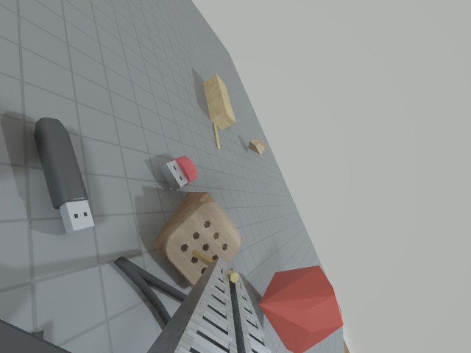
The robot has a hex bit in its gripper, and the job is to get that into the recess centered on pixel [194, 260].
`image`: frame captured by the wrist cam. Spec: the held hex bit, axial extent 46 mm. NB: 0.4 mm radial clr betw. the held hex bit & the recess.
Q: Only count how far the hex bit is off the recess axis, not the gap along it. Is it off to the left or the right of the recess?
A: left
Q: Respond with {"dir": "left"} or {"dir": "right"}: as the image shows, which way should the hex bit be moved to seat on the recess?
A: {"dir": "right"}
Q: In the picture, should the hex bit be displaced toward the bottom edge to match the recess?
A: Yes
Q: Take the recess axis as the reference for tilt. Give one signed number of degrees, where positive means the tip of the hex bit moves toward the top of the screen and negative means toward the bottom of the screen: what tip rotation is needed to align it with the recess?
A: 3
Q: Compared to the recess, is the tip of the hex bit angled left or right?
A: Right.
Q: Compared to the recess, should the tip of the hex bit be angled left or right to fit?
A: Left.
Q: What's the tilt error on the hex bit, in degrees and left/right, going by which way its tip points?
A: 5° right
